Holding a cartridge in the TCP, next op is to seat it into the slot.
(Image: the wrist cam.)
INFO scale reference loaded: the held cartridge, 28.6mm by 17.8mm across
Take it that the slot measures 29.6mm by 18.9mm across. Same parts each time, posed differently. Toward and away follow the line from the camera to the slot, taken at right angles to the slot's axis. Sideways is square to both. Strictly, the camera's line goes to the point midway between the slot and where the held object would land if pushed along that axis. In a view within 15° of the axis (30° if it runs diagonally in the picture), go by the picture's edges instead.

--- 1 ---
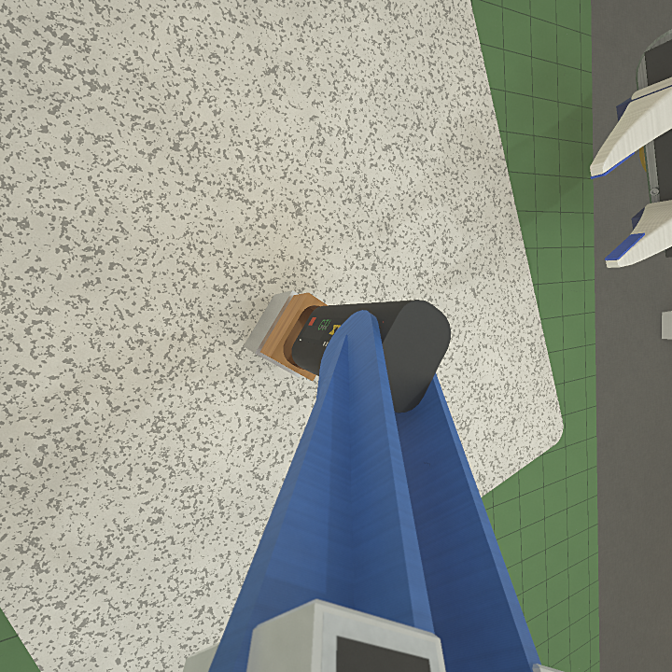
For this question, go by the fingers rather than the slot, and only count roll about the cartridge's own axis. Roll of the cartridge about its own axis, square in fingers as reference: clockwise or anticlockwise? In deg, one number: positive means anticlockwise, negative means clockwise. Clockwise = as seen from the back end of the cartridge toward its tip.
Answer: 0.0
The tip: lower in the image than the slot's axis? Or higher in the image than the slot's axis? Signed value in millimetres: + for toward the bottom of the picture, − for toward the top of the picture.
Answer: 0
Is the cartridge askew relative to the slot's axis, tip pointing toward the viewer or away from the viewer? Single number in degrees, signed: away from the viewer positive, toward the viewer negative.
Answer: 0.0
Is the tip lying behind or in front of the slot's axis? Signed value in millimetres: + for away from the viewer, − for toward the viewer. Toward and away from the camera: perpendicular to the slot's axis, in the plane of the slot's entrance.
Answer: 0

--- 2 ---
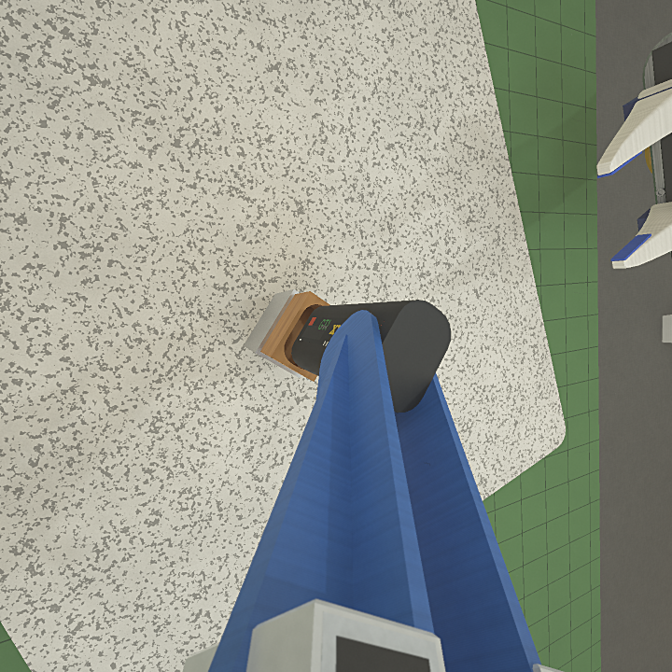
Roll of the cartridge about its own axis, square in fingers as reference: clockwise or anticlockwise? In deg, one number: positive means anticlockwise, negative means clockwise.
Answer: -0.5
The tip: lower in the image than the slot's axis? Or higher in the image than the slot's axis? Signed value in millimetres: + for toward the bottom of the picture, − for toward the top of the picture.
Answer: 0
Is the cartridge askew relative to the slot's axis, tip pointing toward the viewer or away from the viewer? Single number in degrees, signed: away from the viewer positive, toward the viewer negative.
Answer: 0.0
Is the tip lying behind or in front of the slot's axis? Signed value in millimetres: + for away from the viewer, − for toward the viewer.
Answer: 0

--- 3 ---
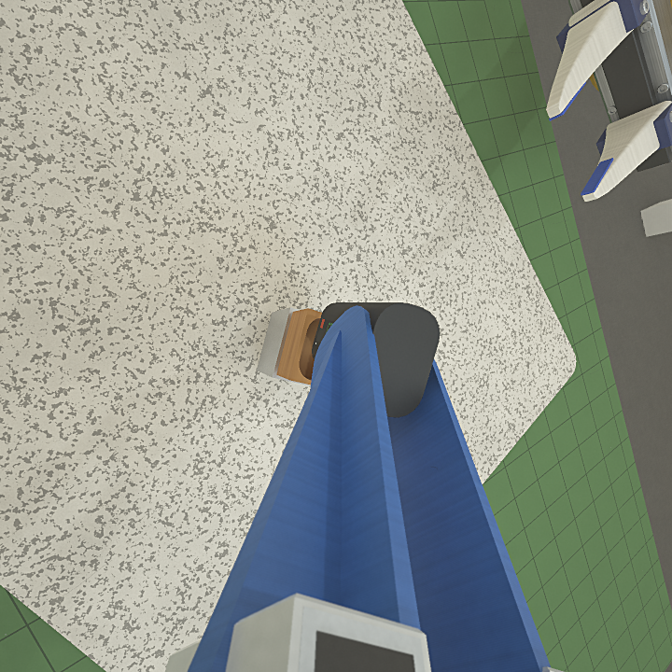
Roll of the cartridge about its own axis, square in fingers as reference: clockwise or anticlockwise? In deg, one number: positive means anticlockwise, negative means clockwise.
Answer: 16.0
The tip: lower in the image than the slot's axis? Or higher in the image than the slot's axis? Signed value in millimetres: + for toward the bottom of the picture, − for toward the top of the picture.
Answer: -7
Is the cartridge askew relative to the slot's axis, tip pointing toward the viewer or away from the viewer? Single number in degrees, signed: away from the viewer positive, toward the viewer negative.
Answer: 9.7
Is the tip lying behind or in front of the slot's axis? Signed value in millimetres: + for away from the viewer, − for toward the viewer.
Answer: 1

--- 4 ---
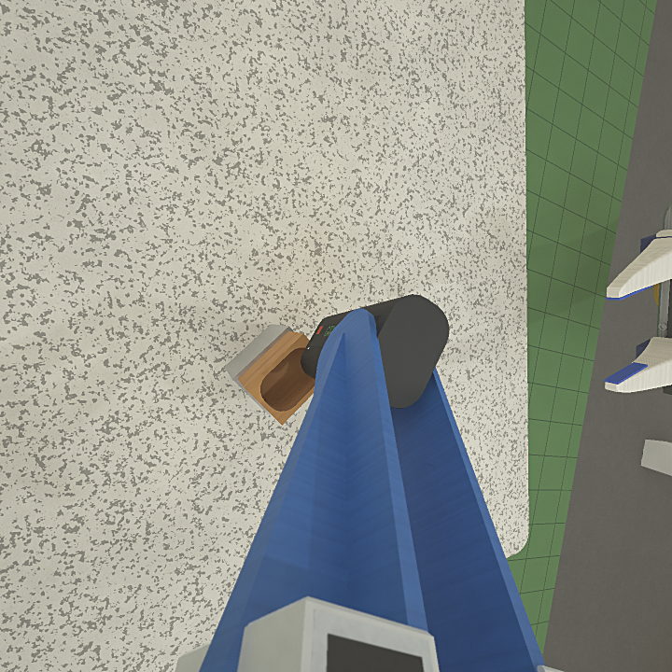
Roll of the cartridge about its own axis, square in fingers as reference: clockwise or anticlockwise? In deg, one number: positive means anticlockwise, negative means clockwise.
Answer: -0.1
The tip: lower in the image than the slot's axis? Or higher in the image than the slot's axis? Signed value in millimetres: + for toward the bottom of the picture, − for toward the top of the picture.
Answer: -18
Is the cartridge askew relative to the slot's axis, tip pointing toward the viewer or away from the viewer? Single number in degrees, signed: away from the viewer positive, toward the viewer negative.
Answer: 5.7
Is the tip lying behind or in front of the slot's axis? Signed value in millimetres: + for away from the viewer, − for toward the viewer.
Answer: 7

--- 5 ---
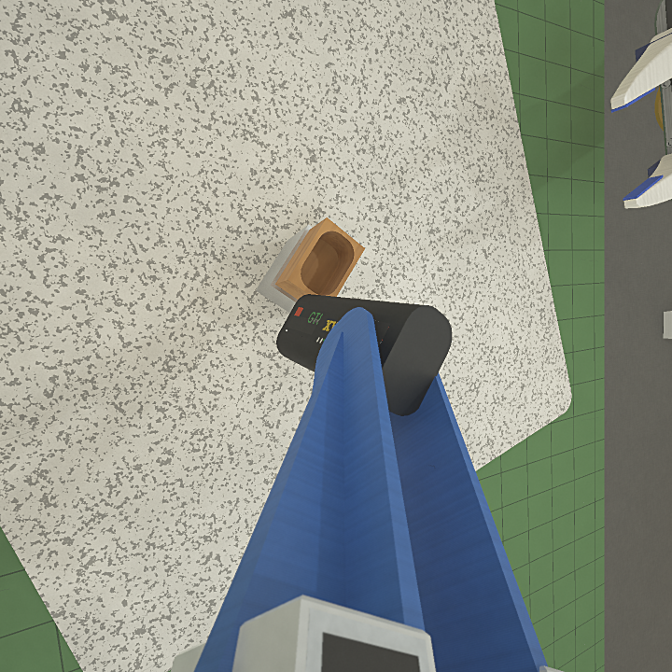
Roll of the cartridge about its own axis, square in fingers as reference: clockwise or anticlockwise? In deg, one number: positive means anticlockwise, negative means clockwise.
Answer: 1.5
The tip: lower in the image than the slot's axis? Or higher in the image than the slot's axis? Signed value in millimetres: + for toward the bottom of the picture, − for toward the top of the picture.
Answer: 26
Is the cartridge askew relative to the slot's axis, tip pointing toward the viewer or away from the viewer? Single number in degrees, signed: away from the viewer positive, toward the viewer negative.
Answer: -6.5
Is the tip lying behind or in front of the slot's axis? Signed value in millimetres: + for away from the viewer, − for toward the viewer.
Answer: -19

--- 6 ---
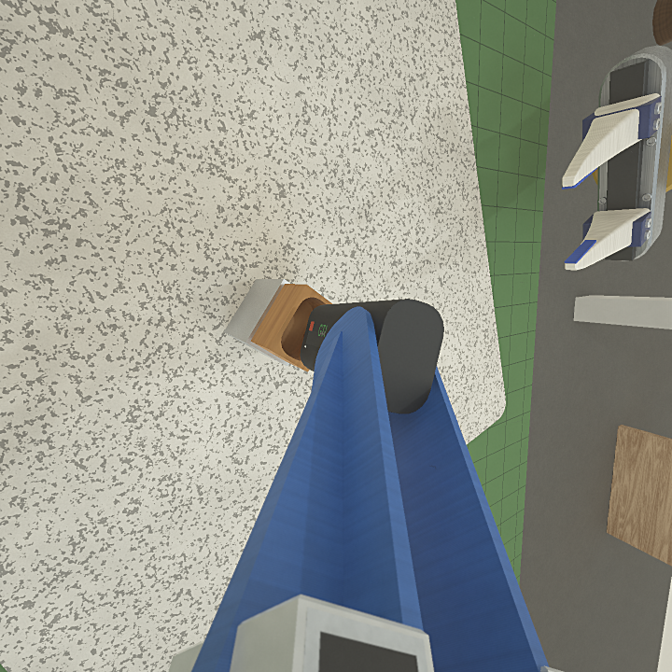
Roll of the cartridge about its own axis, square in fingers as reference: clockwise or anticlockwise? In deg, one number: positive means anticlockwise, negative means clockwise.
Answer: 16.8
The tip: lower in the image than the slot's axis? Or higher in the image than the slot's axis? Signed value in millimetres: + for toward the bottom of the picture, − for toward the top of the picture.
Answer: 2
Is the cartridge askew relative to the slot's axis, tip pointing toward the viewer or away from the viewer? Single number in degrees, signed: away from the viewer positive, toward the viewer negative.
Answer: 12.5
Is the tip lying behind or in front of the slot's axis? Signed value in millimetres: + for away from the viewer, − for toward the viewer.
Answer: 1

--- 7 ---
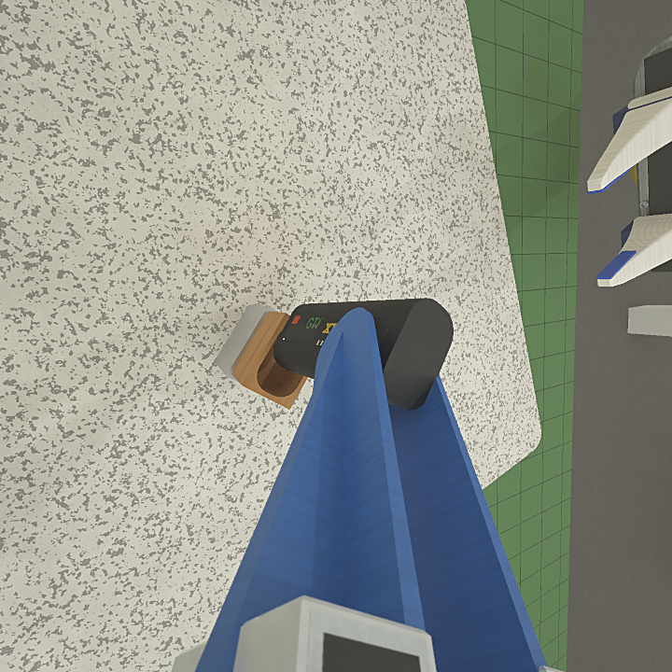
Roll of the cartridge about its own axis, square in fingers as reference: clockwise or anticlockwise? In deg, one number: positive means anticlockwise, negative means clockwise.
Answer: 0.5
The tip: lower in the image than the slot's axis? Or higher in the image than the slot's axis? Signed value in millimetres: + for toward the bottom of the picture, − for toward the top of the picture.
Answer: -11
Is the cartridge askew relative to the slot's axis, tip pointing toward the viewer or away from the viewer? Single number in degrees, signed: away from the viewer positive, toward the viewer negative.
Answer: -5.3
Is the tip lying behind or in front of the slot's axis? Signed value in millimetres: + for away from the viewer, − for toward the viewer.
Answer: 1

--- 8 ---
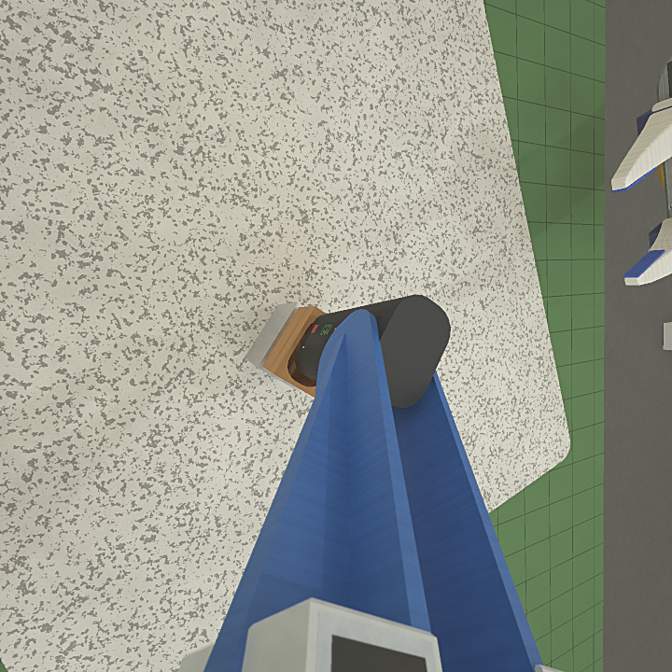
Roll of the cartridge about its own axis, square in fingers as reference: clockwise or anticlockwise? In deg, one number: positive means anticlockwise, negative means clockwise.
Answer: -0.1
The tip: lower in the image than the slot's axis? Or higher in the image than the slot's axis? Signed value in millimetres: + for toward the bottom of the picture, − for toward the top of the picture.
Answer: -3
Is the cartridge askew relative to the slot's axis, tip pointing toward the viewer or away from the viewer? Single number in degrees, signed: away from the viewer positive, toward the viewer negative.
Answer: 2.4
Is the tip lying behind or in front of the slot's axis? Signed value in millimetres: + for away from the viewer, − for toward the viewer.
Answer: 1
